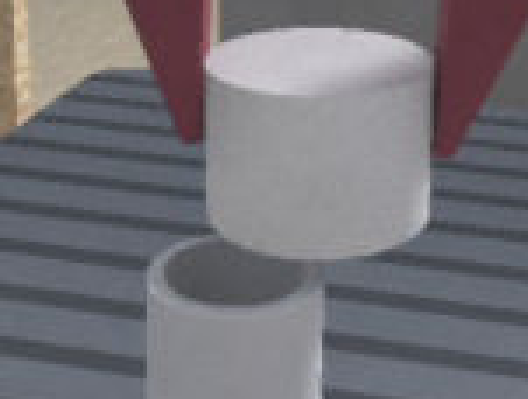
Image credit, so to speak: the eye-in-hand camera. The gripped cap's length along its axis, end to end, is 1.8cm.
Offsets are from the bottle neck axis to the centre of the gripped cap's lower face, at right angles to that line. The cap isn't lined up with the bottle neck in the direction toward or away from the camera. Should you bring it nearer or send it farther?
Nearer
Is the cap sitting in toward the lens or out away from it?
out
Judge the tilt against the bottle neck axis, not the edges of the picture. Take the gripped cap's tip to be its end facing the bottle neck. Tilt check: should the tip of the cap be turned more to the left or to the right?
left
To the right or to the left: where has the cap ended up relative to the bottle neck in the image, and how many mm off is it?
To the right, 8.7 mm
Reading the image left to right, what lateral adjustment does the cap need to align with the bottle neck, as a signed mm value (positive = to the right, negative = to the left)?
-8.7 mm
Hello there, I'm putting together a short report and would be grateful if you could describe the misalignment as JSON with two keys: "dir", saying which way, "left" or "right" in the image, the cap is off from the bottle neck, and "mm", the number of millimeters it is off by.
{"dir": "right", "mm": 8.7}
